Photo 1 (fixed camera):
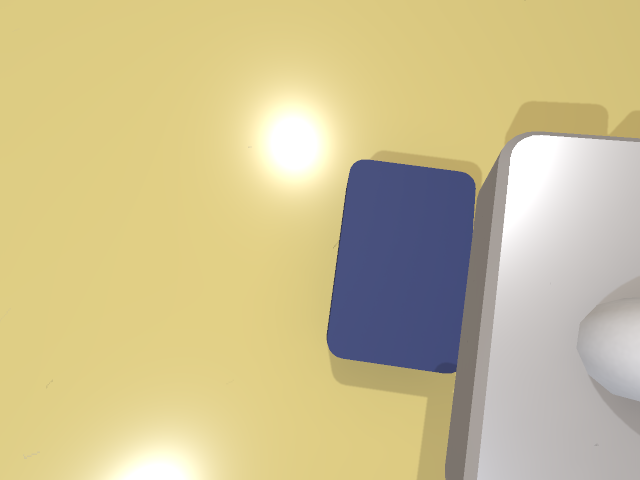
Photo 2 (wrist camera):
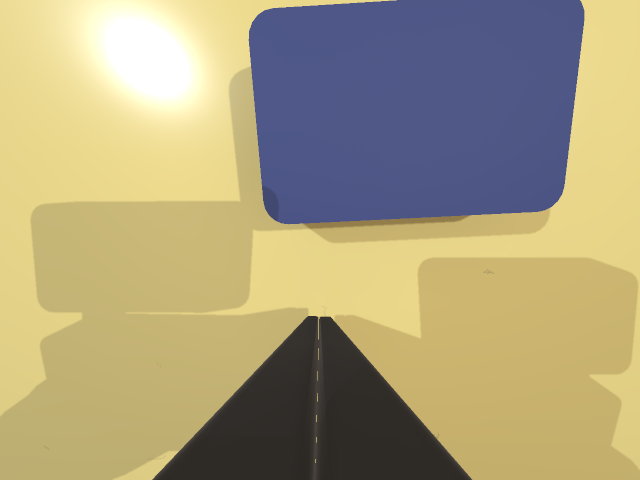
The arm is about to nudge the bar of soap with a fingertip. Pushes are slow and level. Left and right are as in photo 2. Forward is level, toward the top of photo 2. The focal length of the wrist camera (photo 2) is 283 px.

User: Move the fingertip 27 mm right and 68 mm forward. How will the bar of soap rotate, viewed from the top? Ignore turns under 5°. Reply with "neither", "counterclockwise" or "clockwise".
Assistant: neither
